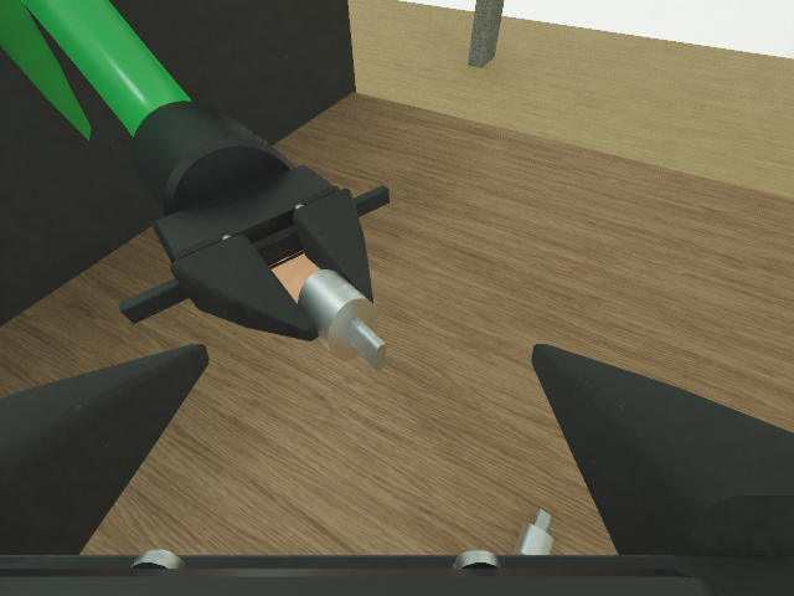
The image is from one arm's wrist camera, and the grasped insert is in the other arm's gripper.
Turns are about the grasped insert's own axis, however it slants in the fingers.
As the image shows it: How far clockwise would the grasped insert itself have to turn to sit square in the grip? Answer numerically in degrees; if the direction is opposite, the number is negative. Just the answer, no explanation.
-16.1
